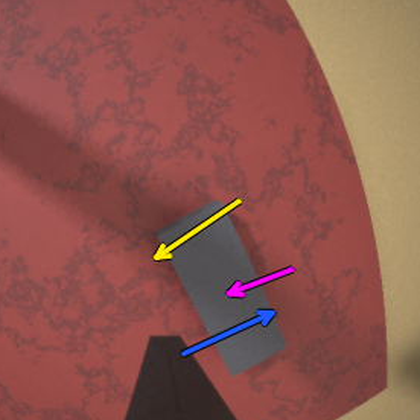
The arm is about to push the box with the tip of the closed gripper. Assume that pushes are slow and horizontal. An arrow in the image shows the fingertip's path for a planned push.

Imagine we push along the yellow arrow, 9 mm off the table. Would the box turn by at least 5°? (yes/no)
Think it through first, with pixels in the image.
The push goes from (239, 201) to (156, 257).
In the image, it goes mostly left.
The center of mass is at (224, 292).
The push's line passes above the center of mass.
Pushing left, above the center of mass, turns it counterclockwise.
Answer: yes
